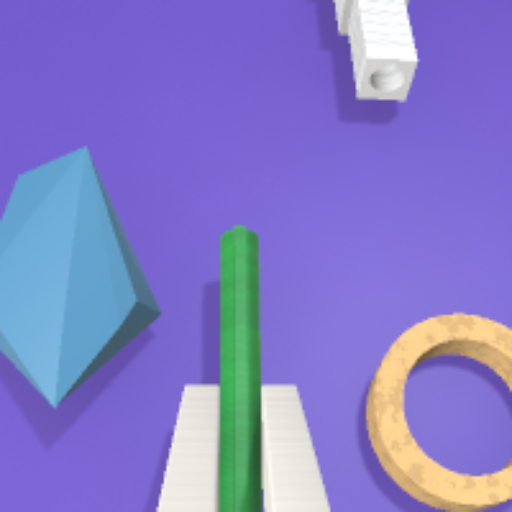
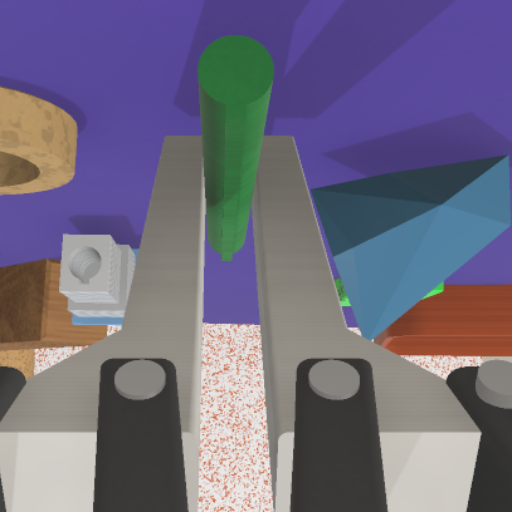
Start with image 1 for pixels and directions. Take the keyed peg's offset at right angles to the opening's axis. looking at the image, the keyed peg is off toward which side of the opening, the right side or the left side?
the left side
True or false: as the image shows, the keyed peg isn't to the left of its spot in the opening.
False
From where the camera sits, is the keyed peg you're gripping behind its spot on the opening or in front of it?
In front
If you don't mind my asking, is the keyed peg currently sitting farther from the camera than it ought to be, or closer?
closer
